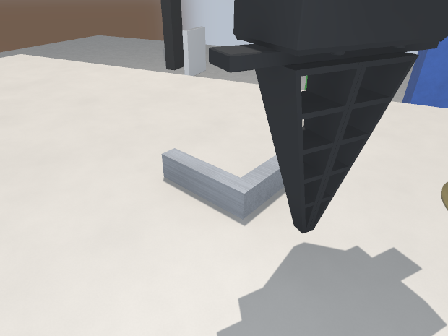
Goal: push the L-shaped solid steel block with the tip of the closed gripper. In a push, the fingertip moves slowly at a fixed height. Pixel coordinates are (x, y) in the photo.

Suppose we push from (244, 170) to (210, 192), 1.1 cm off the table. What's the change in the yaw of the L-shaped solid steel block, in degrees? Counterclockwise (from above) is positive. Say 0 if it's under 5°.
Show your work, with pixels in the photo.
In the photo, it goes mostly left.
The center of mass is at (233, 179).
The push's line passes through the center of mass.
Pushing left, through the center of mass, slides it with almost no turn.
Answer: 0
